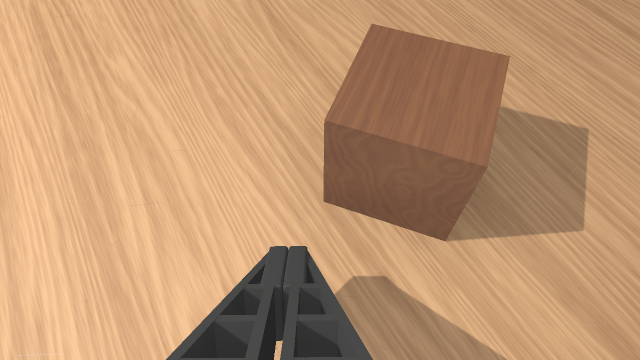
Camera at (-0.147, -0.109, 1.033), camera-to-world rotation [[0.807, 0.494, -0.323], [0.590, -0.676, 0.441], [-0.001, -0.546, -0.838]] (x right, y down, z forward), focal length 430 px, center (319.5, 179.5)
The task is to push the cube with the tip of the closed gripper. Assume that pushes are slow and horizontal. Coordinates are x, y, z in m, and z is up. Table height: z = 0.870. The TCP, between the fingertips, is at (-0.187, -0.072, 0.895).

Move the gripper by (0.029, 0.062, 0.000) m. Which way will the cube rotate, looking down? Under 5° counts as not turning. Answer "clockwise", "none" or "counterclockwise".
counterclockwise

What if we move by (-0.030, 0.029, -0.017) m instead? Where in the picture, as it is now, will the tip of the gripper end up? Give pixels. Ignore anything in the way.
(278, 190)

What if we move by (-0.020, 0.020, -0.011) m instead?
(282, 212)

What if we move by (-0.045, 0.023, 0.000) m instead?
(235, 160)
